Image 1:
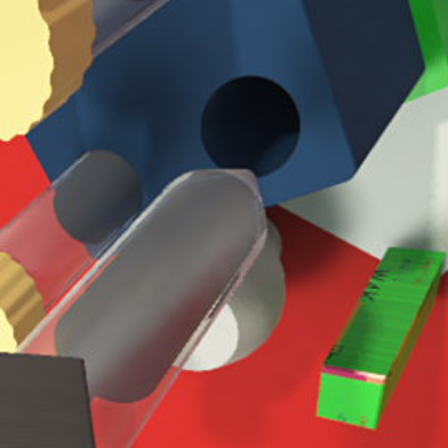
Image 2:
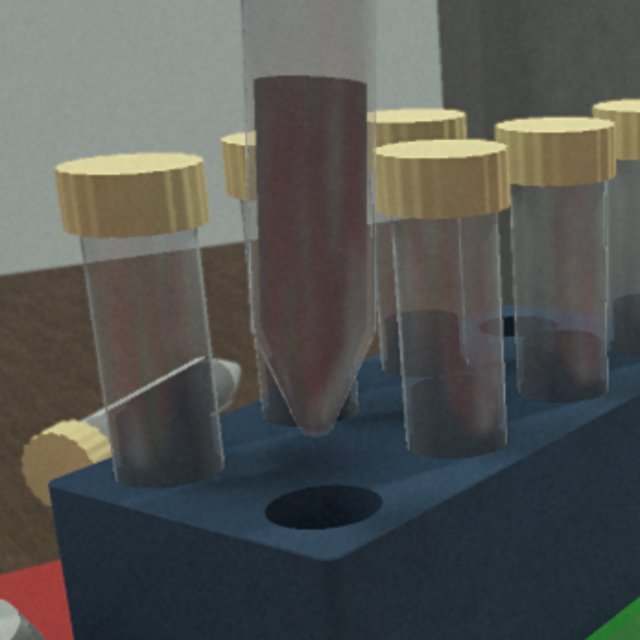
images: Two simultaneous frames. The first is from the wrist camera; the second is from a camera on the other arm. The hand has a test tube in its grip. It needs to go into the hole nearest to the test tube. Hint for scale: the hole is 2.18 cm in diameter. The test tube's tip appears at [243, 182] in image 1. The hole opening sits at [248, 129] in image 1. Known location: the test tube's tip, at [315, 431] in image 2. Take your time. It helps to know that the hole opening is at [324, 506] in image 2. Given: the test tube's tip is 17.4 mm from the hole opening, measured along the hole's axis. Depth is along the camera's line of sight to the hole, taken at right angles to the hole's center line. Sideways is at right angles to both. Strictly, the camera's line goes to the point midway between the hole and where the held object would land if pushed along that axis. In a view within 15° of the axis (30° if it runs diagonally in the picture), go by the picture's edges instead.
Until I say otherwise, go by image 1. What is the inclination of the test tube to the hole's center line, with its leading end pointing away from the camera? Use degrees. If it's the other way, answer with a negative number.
4.4
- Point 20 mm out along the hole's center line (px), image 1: [208, 173]
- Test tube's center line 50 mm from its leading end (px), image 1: [136, 316]
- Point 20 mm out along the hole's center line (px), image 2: [314, 405]
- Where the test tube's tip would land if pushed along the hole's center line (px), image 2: [323, 520]
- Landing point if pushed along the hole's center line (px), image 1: [275, 143]

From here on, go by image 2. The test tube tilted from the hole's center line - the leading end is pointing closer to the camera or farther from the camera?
Farther

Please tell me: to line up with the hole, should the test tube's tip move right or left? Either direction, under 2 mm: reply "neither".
neither
